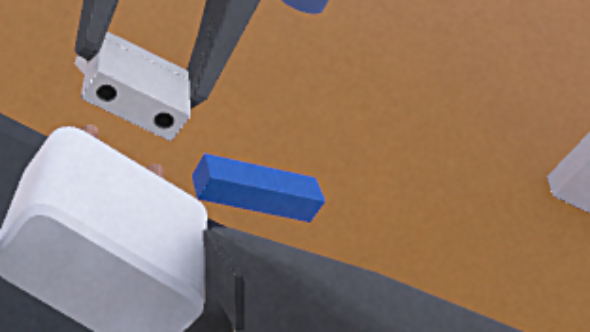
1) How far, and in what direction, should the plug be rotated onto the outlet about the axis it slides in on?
3 degrees counterclockwise
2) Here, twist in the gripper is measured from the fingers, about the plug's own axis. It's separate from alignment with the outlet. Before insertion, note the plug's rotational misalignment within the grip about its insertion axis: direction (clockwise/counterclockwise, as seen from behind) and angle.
Clockwise, 30°
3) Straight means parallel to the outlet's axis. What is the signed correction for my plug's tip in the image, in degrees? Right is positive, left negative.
-4°
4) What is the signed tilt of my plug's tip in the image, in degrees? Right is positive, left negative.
4°
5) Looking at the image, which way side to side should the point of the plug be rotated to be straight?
Left
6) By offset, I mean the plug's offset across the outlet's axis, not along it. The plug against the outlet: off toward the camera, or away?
toward the camera
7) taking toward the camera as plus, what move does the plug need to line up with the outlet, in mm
-9.0 mm
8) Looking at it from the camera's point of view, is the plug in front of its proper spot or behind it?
front
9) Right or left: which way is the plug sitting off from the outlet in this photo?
left
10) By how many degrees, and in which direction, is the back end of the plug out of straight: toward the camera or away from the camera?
3°, toward the camera
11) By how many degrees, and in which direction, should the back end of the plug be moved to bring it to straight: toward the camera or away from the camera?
3°, away from the camera
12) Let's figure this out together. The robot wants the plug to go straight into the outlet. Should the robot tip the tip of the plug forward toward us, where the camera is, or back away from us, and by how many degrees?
Forward toward us, 3 degrees.
